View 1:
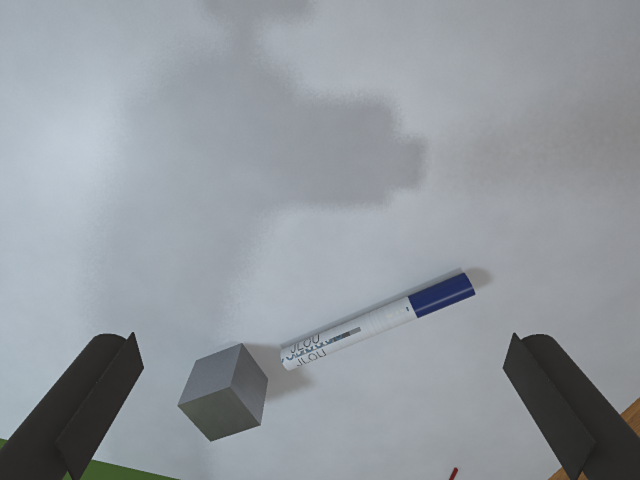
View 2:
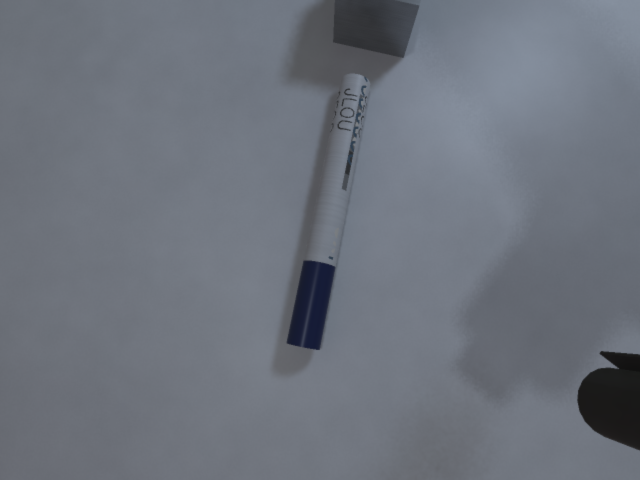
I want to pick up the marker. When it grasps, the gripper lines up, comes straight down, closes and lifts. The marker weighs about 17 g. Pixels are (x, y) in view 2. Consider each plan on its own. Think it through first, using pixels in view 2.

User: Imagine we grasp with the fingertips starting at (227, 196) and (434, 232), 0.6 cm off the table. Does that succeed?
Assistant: Way in: clear.
The fingers overlap it by 1.0 cm from their tips.
Width at the pads: 1.5 cm
Once gripped, the pads press on it head-on.
Weight: about 17 g
Center of mass: (330, 207), 0.4 cm horizontally from the middle of where it's gripped
The pads can hold that.
Answer: Yes

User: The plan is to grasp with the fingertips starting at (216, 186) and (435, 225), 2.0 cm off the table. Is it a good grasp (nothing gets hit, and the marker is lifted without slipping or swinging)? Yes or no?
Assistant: Way in: clear.
Between the pads: nothing. They close 0.4 cm short of it.
Answer: No
